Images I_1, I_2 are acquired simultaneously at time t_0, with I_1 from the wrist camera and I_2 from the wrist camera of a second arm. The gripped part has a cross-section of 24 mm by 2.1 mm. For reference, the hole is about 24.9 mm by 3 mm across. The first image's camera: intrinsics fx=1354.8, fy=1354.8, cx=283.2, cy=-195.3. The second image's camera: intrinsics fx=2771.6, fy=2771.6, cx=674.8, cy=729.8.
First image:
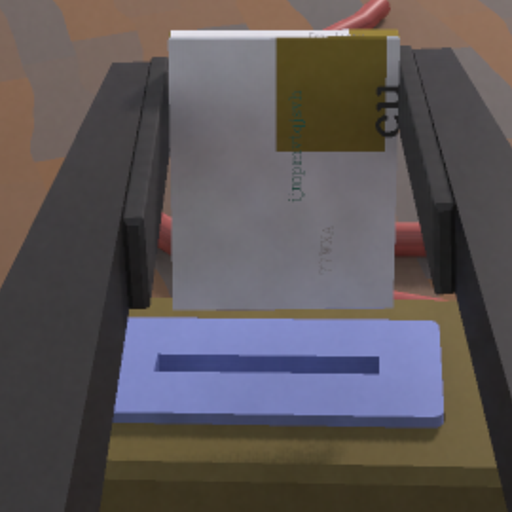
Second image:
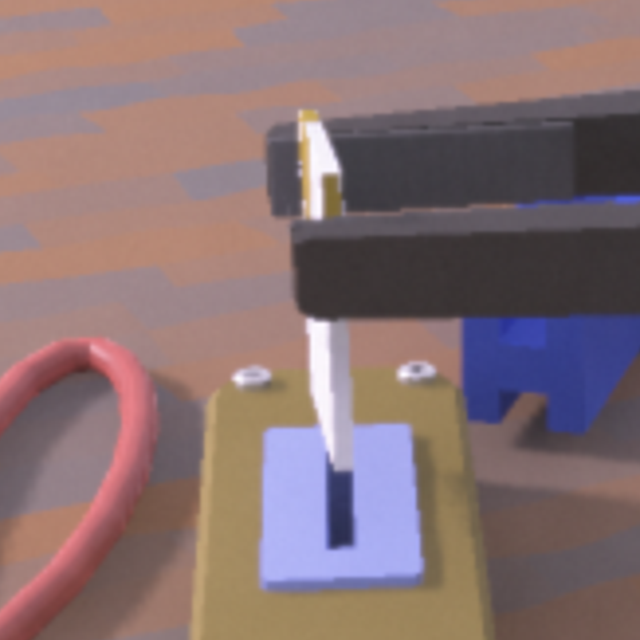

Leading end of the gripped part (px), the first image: (283, 304)
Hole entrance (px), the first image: (266, 364)
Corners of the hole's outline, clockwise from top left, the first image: (157, 354), (379, 356), (379, 374), (153, 371)
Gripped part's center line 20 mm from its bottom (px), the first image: (283, 138)
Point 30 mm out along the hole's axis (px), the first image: (254, 115)
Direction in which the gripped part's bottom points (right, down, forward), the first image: [0.00, 0.97, 0.24]
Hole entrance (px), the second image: (339, 497)
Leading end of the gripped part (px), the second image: (332, 430)
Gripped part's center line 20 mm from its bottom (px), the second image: (324, 252)
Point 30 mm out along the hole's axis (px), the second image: (326, 236)
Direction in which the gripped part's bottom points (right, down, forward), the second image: [-0.01, 0.89, 0.46]
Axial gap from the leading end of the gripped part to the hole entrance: 7.2 mm
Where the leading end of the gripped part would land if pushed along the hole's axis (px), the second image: (335, 489)
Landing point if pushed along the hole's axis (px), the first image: (285, 361)

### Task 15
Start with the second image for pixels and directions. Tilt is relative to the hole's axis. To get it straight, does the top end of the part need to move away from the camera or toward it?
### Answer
Toward

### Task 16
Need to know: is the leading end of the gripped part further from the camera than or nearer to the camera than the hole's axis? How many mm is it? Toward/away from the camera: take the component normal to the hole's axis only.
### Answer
2.1 mm further

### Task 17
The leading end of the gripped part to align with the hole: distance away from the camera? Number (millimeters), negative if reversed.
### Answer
-2.1
